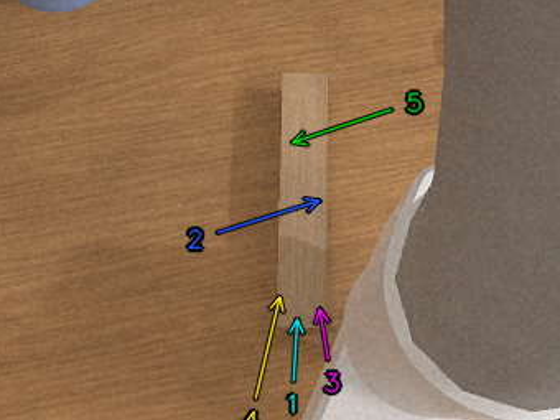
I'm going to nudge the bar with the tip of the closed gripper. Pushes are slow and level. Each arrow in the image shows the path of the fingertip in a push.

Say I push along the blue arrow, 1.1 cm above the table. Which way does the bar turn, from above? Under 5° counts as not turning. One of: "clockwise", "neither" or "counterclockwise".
counterclockwise
